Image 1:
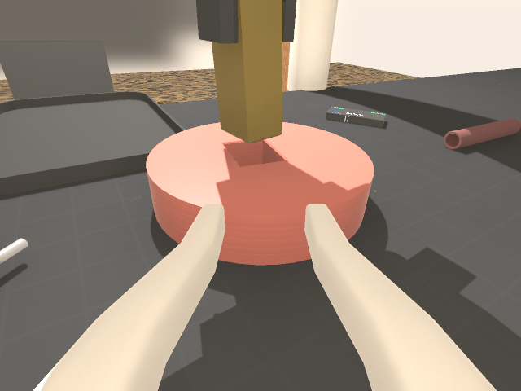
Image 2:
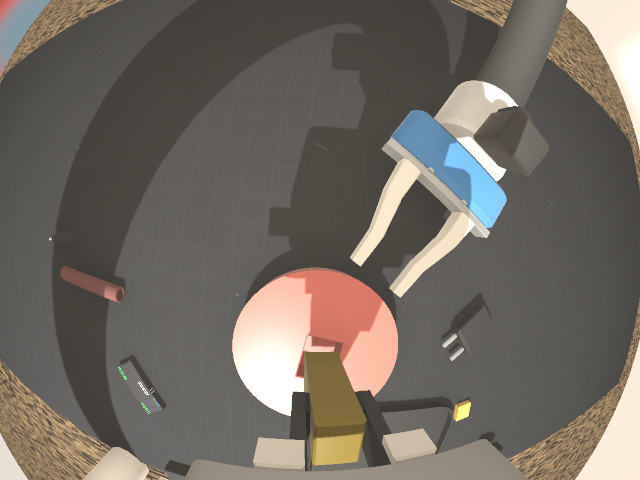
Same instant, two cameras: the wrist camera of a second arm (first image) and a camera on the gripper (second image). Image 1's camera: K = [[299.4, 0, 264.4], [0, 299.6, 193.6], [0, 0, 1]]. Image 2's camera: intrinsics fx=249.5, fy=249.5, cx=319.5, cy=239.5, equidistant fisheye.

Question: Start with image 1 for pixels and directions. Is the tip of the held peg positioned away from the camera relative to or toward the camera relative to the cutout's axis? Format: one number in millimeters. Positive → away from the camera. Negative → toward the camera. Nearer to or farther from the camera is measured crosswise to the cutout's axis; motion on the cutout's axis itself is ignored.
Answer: 2.3
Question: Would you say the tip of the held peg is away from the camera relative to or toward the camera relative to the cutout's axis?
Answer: Away
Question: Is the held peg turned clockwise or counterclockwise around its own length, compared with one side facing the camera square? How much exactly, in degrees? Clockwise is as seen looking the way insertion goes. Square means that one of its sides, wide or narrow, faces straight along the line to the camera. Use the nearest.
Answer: Counterclockwise, 32 deg
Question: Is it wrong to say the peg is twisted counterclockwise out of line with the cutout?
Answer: No
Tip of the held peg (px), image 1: (250, 133)
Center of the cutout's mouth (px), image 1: (253, 150)
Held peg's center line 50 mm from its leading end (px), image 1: (245, 33)
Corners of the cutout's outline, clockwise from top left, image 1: (223, 143), (263, 138), (286, 159), (240, 166)
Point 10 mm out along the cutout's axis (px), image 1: (253, 134)
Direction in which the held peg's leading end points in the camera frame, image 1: [0.03, 0.86, 0.51]
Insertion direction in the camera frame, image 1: [-0.03, 0.86, 0.51]
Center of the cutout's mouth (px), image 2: (319, 360)
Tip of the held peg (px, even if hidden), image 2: (320, 369)
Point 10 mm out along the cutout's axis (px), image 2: (320, 366)
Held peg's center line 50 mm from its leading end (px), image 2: (330, 414)
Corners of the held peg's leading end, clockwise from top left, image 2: (306, 352), (335, 352), (332, 385), (305, 385)
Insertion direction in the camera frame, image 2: [-0.06, 0.04, 1.00]
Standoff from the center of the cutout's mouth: 10.0 mm
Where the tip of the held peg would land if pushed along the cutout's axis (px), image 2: (319, 363)
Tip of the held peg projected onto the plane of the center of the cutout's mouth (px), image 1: (250, 149)
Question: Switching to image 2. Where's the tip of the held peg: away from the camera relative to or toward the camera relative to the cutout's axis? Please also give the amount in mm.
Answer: Away, 2.7 mm
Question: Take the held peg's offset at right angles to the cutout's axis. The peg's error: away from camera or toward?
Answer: Away from the camera.
